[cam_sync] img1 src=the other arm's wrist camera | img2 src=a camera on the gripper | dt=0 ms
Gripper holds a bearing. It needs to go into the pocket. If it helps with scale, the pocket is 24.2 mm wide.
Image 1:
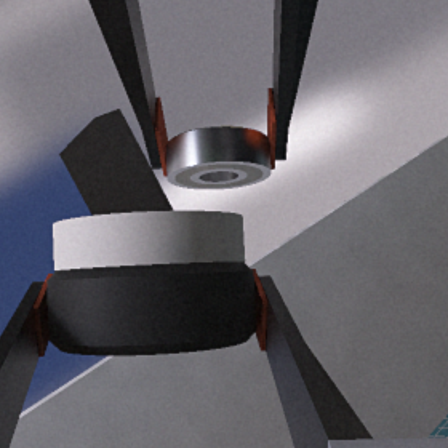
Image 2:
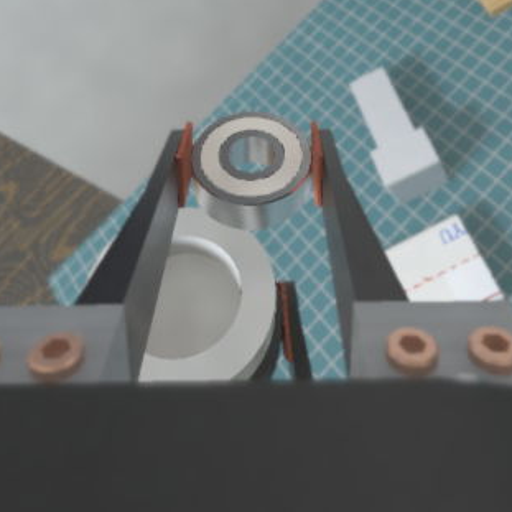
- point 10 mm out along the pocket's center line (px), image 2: (173, 271)
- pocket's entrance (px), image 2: (179, 293)
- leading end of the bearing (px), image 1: (218, 176)
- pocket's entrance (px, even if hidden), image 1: (148, 221)

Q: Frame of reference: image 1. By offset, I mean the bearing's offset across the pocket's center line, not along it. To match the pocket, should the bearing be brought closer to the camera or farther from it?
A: Closer

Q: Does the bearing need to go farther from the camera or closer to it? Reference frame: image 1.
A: Closer to the camera, by 17 mm.
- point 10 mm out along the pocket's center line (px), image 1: (145, 172)

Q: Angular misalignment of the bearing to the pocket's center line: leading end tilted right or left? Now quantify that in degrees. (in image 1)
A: left, 1 deg
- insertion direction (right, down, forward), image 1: [0.05, 1.00, -0.07]
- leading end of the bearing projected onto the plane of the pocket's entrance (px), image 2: (253, 207)

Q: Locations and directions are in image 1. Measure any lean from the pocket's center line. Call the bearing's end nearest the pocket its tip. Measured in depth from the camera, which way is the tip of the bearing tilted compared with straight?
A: Toward the camera

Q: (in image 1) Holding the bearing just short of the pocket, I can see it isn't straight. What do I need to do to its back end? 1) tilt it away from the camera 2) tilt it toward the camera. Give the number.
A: 2
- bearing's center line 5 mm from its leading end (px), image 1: (217, 155)
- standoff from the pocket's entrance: 11 mm
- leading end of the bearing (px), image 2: (252, 179)
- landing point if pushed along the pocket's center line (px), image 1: (221, 225)

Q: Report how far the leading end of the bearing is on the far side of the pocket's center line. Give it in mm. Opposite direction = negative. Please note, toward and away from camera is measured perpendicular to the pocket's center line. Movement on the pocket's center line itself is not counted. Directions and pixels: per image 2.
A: 16

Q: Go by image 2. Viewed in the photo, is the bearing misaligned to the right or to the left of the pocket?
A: Right

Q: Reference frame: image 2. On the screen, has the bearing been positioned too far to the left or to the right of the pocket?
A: It has been positioned too far to the right.
